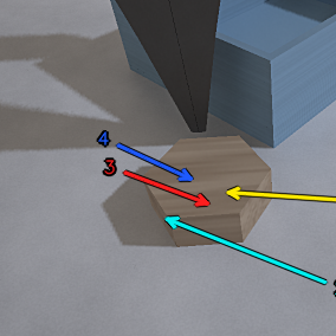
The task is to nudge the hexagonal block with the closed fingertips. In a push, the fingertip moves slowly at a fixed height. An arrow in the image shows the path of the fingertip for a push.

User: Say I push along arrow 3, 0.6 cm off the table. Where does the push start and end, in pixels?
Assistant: From [125, 172] to [207, 203]

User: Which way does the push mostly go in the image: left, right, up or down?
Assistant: right

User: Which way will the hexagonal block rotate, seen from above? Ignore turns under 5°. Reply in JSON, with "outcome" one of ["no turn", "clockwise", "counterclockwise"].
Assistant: {"outcome": "counterclockwise"}
